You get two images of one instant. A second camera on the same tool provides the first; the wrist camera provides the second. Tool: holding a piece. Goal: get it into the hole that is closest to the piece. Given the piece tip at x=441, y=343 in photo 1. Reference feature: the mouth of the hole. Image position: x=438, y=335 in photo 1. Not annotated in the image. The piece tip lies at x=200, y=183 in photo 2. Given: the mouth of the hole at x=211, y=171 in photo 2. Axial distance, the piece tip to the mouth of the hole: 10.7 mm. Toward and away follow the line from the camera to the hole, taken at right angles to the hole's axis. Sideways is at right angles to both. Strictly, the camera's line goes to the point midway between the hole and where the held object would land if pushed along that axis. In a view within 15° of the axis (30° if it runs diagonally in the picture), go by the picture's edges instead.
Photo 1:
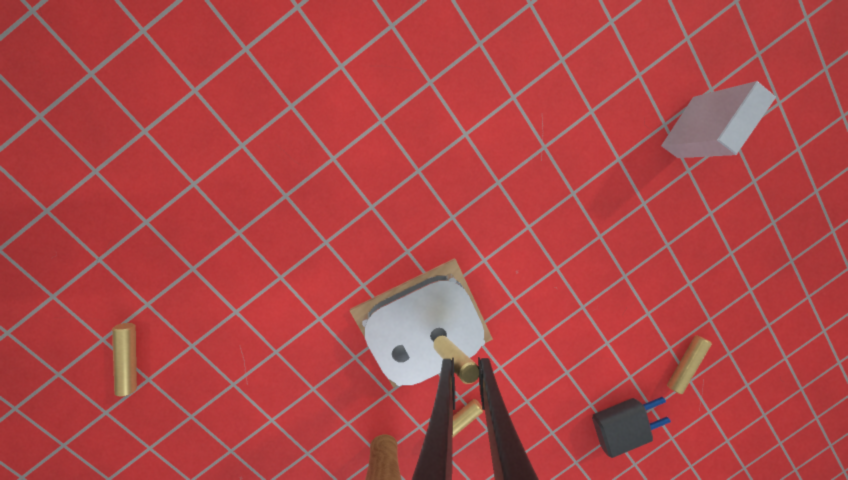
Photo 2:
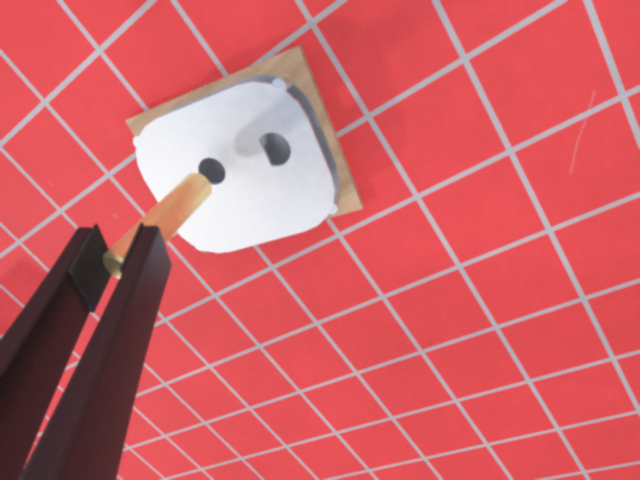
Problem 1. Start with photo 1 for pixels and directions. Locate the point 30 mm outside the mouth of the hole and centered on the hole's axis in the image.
x=446, y=362
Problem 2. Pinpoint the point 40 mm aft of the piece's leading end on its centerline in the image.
x=466, y=370
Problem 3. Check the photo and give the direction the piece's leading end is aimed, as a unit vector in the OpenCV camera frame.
[-0.26, -0.01, 0.97]
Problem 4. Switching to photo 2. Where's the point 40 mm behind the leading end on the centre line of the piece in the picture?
x=127, y=258
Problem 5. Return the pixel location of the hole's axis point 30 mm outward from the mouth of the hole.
x=175, y=208
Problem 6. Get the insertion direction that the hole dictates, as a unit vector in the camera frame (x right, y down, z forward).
[0.18, -0.51, 0.84]
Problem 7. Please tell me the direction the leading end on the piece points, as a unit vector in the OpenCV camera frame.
[0.35, -0.63, 0.70]
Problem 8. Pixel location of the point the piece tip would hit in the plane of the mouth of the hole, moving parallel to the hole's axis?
x=211, y=171
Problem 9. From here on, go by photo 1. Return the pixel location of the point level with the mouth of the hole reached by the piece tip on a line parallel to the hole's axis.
x=438, y=335
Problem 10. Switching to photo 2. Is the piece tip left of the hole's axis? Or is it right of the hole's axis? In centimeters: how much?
0.0 cm
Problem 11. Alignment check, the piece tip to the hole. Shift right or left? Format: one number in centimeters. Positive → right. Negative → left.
0.0
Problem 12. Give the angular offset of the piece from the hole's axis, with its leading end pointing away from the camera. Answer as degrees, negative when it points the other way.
-14
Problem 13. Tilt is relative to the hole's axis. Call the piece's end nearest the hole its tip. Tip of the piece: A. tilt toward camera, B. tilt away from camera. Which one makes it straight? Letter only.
B
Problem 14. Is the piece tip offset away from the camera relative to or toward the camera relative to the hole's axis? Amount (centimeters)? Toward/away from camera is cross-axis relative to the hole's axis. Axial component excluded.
0.0 cm
